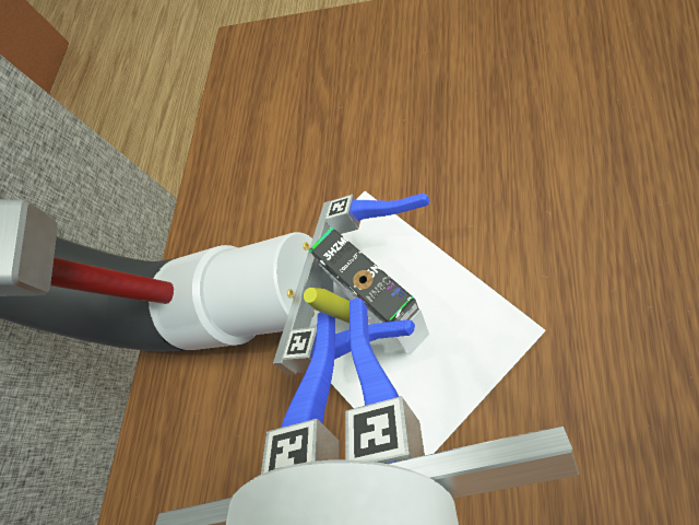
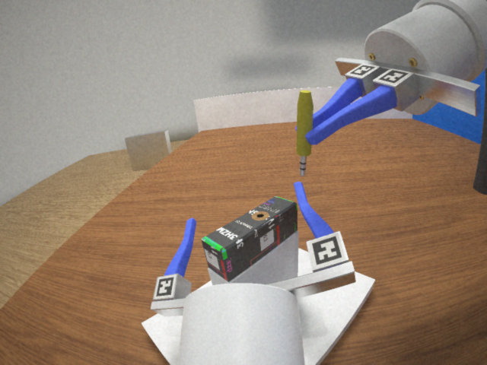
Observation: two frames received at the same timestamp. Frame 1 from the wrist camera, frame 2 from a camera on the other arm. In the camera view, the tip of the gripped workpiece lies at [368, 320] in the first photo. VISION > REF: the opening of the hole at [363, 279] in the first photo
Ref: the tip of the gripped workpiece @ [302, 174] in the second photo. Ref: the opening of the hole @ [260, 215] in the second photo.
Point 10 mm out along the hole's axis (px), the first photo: [358, 272]
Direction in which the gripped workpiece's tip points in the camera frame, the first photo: [0.47, 0.28, 0.84]
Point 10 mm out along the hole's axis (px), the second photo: [258, 200]
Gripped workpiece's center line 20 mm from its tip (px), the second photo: [304, 142]
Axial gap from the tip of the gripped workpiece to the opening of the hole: 19.5 mm
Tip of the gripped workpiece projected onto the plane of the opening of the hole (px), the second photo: [302, 205]
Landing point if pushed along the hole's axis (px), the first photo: [377, 330]
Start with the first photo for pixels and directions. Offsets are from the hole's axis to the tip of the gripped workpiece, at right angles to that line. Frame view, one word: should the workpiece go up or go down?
up
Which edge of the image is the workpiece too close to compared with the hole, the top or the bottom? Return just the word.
bottom
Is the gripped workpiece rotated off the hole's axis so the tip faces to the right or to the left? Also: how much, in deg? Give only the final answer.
13° right
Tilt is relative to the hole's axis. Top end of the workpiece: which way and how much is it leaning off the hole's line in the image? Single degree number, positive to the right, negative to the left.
-13°
